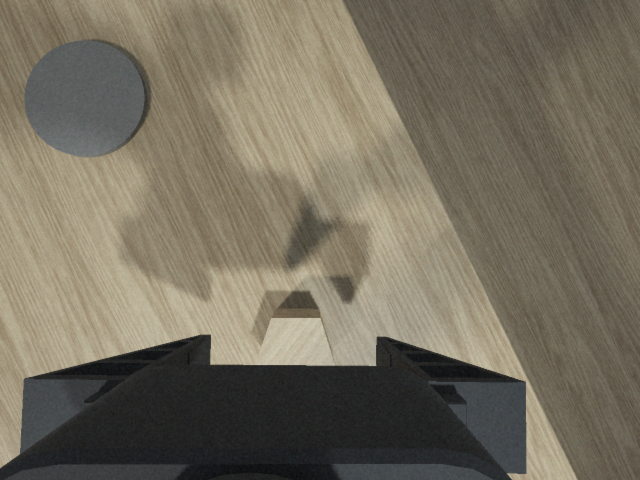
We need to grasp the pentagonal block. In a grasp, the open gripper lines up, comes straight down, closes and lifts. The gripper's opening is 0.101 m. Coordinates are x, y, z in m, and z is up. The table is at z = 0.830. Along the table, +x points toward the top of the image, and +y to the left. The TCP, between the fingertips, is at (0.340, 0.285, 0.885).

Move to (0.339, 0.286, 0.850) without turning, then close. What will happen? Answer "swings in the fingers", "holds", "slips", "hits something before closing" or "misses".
holds

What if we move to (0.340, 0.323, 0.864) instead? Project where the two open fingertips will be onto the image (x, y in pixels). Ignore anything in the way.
(166, 338) and (314, 339)

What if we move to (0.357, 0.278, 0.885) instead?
(223, 321) and (387, 323)

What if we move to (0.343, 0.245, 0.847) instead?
(284, 326) and (417, 328)

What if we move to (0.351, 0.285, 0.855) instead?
(226, 318) and (366, 319)

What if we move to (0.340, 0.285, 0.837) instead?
(234, 325) and (361, 327)

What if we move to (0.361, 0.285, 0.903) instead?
(198, 323) and (383, 326)

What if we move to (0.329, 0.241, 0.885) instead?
(284, 366) and (447, 367)
